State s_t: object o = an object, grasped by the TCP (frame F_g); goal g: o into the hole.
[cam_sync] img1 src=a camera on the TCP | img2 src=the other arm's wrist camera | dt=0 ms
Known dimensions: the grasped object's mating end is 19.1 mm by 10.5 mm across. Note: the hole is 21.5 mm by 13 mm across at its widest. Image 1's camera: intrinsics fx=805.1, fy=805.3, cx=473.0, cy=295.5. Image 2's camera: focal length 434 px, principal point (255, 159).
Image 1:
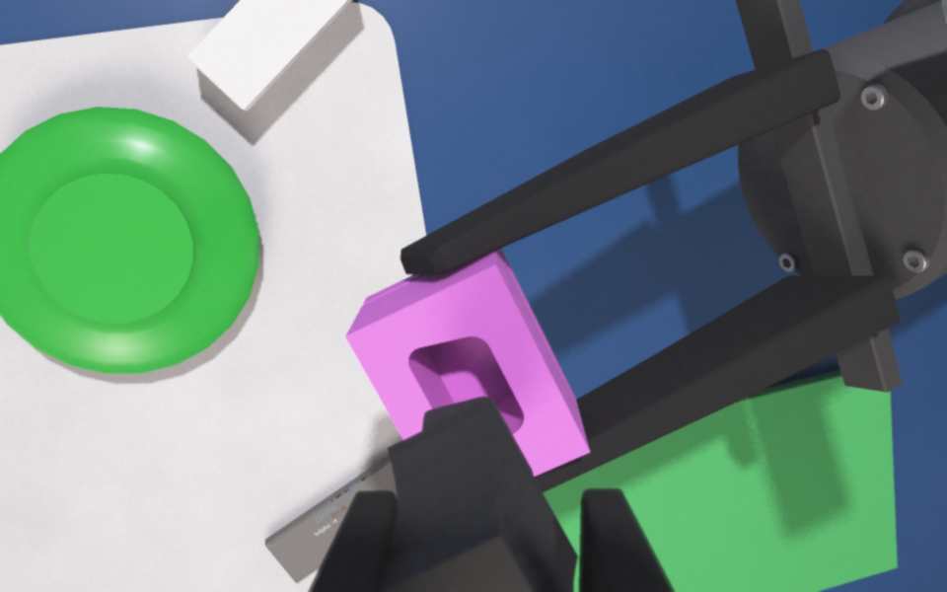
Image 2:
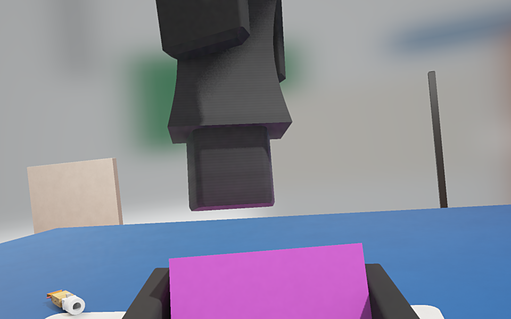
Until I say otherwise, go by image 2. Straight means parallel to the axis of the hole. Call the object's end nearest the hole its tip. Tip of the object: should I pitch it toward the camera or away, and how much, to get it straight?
Toward, 2°
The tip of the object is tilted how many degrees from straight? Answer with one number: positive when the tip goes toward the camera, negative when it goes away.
-2°
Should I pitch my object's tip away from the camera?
No.
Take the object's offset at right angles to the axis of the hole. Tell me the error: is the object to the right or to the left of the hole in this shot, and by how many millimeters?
To the left, 5 millimeters
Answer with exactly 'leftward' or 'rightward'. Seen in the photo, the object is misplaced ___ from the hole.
leftward
